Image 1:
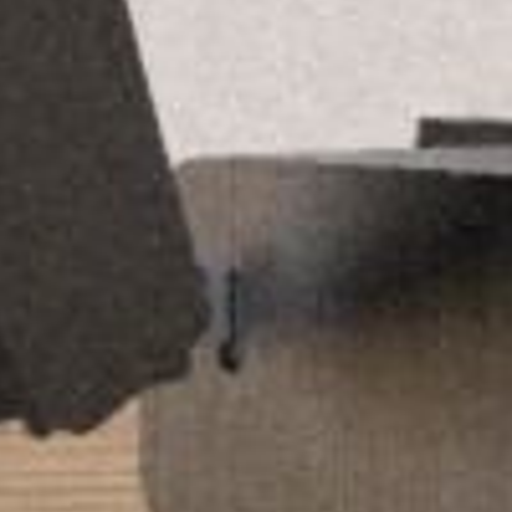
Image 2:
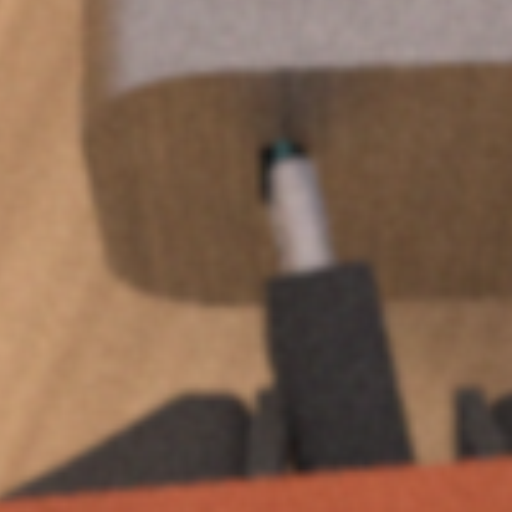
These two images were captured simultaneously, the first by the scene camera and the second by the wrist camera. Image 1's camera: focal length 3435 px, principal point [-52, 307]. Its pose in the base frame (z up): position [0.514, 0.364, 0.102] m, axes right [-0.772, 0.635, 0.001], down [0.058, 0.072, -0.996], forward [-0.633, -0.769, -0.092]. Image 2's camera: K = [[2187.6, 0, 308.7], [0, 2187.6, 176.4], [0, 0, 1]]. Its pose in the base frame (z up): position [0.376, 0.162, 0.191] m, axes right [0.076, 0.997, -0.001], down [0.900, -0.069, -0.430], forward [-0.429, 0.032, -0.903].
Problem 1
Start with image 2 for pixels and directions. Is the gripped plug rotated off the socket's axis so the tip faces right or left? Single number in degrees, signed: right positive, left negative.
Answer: -9.3
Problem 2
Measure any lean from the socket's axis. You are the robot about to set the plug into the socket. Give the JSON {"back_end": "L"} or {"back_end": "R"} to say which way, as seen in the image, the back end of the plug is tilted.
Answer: {"back_end": "R"}
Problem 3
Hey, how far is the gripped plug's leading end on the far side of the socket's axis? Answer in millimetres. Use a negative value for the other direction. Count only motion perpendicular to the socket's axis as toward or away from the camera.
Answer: -2.3
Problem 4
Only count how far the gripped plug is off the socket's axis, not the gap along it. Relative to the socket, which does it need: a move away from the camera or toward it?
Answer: away
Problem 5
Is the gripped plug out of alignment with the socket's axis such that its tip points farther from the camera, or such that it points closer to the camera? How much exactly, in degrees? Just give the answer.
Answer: 4.3° closer
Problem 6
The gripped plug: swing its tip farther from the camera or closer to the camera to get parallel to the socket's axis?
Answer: Farther
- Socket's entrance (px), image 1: [230, 320]
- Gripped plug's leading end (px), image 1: [217, 294]
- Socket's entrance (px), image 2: [283, 174]
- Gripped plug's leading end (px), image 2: [290, 184]
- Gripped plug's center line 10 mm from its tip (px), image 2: [325, 347]
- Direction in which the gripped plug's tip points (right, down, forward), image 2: [-0.20, -0.91, 0.35]
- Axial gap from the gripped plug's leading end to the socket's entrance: 1.7 mm
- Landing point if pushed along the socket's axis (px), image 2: [289, 157]
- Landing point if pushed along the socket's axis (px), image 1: [233, 292]
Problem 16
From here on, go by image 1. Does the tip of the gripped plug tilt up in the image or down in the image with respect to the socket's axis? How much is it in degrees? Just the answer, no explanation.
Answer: 5.3° up
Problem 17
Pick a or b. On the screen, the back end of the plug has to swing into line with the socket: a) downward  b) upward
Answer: b
